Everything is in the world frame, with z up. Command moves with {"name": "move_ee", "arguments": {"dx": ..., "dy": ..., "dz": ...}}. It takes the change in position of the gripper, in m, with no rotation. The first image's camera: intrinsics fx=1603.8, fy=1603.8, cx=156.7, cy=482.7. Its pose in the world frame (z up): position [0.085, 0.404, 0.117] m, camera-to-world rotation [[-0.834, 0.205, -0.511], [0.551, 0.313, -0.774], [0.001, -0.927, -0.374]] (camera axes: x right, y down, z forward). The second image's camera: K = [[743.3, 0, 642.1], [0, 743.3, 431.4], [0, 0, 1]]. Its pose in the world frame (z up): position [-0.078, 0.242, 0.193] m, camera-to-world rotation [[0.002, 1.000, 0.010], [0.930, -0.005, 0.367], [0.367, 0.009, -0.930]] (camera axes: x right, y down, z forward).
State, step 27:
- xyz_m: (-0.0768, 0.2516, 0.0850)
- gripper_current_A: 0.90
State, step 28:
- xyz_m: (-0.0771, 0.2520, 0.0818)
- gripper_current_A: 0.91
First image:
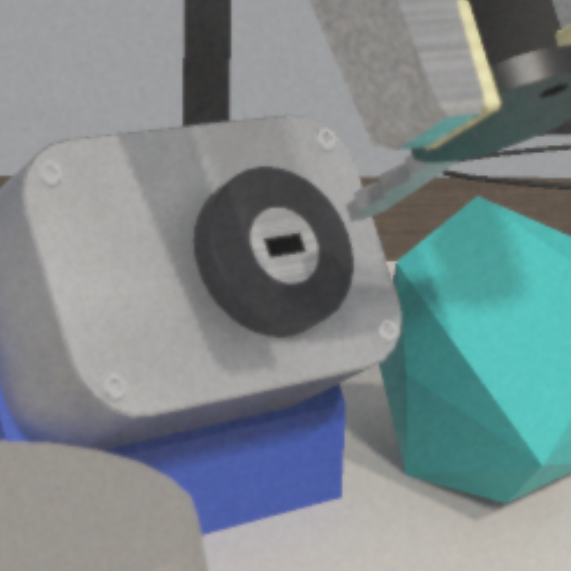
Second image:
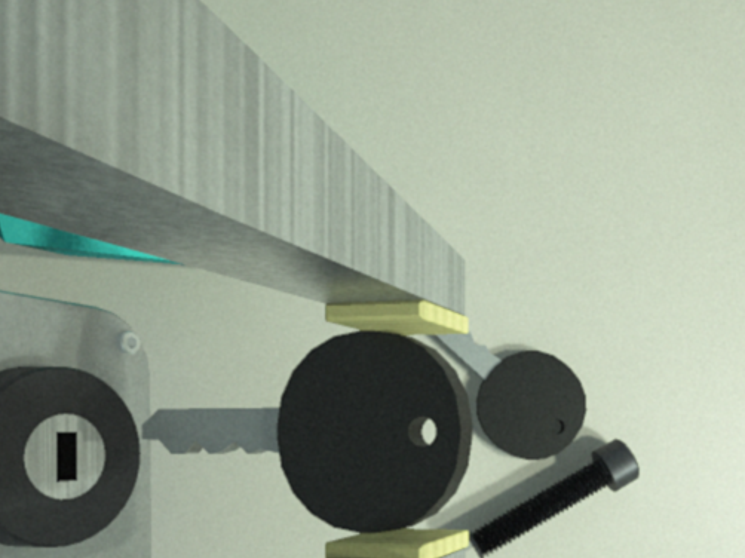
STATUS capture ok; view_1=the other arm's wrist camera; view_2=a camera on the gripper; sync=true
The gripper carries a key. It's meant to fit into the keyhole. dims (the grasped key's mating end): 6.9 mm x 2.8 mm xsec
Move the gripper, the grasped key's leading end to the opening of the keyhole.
{"name": "move_ee", "arguments": {"dx": 0.0037, "dy": -0.0123, "dz": -0.0071}}
